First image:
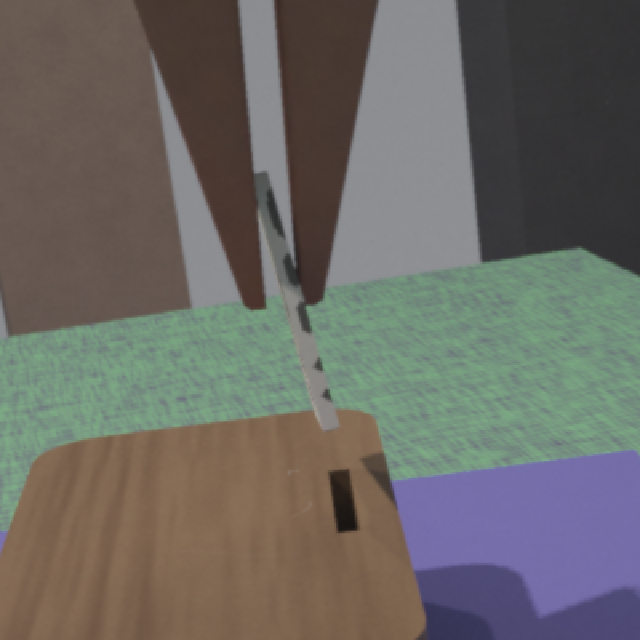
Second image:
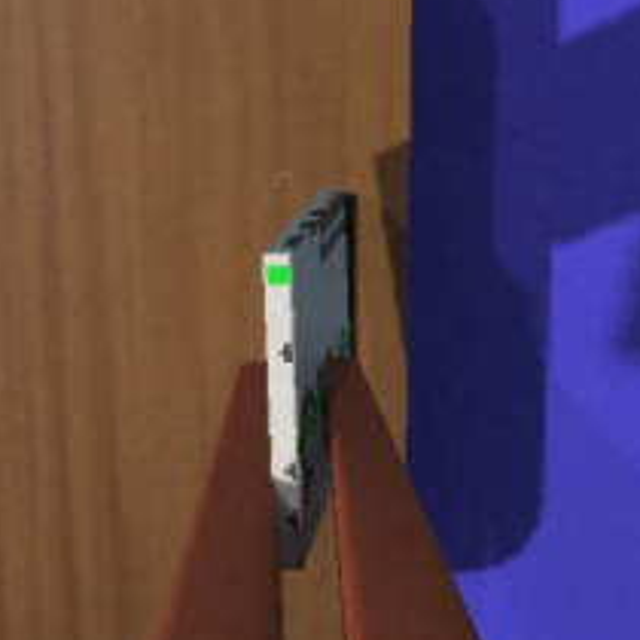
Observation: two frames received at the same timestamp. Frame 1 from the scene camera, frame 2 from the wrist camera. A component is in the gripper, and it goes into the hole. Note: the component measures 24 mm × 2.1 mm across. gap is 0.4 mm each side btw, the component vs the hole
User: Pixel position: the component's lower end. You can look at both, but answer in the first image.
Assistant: x=326, y=420
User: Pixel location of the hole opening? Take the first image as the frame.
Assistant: x=343, y=499
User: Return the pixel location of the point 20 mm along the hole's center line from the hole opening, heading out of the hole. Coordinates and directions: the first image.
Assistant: x=323, y=350
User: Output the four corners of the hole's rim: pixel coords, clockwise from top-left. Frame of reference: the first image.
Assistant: x=327, y=471, x=349, y=468, x=360, y=530, x=337, y=533
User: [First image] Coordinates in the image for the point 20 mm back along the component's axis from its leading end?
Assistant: x=283, y=269
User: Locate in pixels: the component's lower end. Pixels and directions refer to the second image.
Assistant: x=337, y=310
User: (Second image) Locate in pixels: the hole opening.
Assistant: x=343, y=307
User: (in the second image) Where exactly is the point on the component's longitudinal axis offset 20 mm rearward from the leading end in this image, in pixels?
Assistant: x=306, y=368
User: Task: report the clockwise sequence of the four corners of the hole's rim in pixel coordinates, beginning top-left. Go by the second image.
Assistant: x=329, y=194, x=357, y=193, x=357, y=416, x=329, y=417
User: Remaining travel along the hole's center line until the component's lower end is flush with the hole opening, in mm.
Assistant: 9.8 mm
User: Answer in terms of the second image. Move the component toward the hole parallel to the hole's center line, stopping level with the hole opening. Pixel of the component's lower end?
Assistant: x=335, y=272
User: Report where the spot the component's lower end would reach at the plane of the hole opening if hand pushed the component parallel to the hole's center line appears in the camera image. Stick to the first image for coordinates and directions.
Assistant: x=336, y=490
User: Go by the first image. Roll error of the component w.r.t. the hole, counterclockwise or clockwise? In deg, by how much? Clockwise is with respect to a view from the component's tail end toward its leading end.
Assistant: Counterclockwise, 3°
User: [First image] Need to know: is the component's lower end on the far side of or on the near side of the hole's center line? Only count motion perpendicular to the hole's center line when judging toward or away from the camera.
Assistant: Far side
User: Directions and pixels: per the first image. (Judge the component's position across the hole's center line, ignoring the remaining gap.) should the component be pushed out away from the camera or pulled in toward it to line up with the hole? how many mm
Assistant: pulled in toward the camera, 3.8 mm
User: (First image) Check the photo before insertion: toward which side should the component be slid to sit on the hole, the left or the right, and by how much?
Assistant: The right, 0.8 mm
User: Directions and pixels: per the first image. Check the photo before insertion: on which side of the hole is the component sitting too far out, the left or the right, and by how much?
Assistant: The left, 0.8 mm
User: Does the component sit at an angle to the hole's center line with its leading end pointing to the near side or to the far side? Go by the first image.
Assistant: Near side
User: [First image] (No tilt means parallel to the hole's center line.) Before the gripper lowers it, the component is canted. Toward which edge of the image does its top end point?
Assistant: Left
